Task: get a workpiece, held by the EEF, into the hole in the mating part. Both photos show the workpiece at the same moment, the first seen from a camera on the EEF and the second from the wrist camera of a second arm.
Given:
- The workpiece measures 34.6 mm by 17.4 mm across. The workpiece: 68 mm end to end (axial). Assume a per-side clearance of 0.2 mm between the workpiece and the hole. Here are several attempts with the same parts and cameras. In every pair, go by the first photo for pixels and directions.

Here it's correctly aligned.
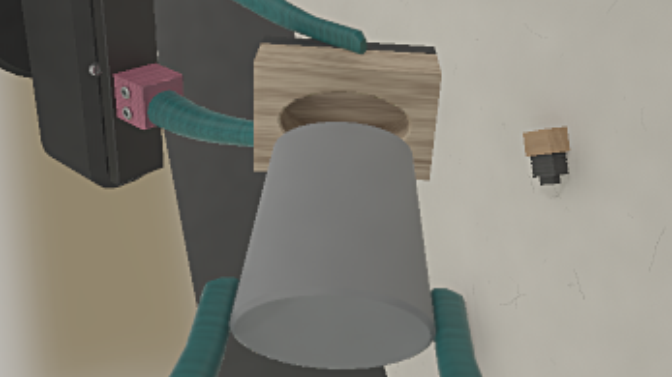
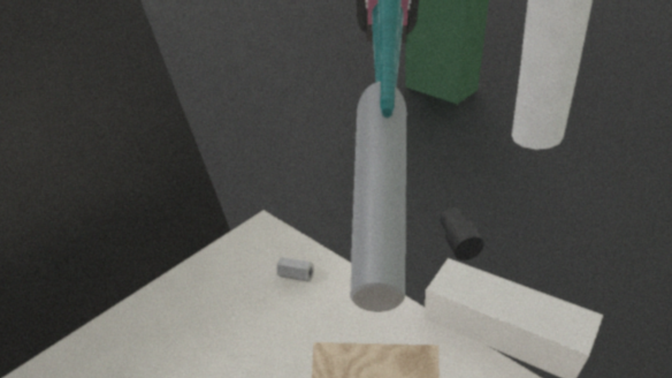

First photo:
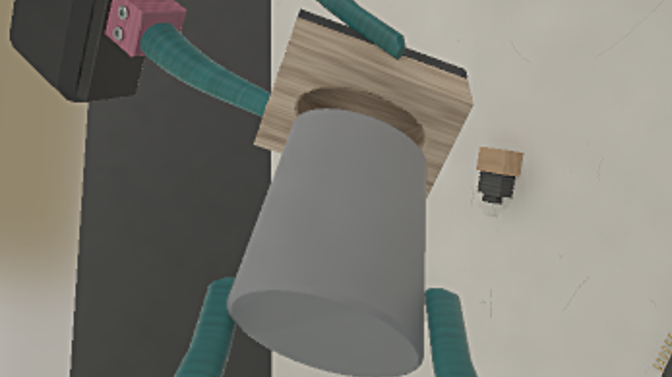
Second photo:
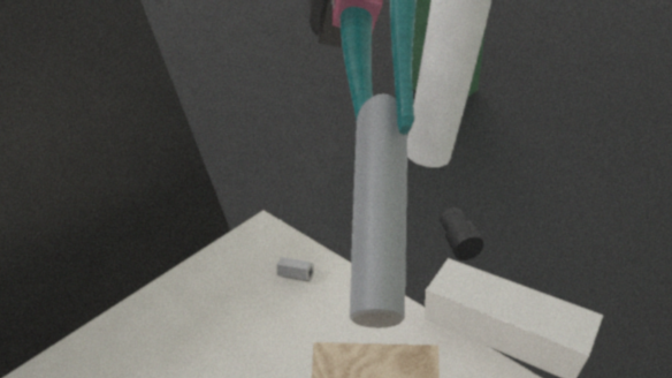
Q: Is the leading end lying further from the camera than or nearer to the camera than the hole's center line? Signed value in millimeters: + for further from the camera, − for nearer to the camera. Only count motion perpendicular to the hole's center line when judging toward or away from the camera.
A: 0.0

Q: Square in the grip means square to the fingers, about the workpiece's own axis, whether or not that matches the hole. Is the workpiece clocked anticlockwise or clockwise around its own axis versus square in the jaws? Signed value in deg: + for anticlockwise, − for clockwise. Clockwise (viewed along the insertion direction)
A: -16

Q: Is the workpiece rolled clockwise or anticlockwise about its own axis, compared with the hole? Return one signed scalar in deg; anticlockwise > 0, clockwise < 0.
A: 1

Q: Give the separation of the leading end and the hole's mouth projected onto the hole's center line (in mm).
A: 10.7 mm
